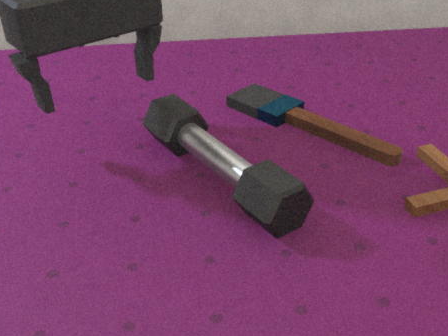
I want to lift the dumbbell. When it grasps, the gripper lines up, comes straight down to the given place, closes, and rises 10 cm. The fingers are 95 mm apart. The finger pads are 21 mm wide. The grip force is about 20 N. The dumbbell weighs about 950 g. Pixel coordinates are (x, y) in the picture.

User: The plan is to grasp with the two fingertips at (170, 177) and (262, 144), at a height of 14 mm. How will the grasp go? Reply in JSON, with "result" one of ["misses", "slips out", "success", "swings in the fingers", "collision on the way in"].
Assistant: {"result": "success"}
